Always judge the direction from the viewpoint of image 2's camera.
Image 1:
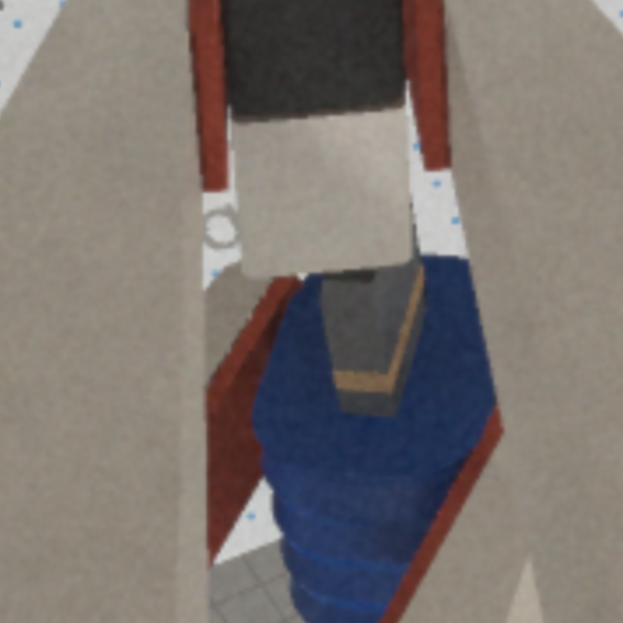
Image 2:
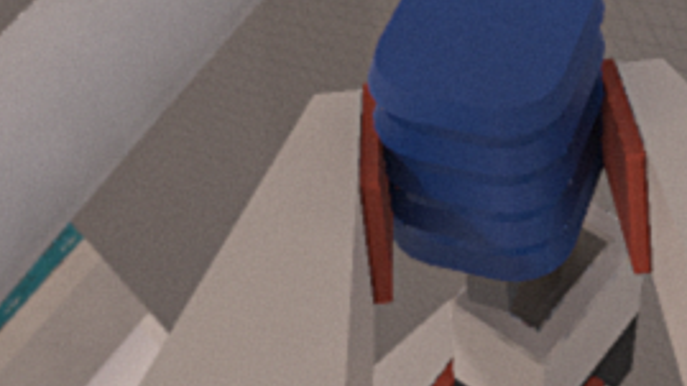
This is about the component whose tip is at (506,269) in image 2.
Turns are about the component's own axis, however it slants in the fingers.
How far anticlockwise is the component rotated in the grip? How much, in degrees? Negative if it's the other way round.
-23
